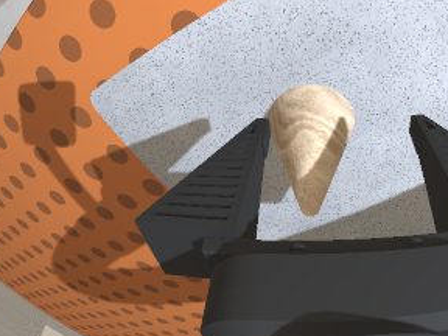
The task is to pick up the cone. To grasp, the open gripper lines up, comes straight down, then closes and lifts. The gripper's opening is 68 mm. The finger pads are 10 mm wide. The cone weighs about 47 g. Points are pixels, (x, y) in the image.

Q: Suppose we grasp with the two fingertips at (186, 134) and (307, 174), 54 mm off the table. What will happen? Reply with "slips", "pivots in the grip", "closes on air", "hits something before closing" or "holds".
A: hits something before closing
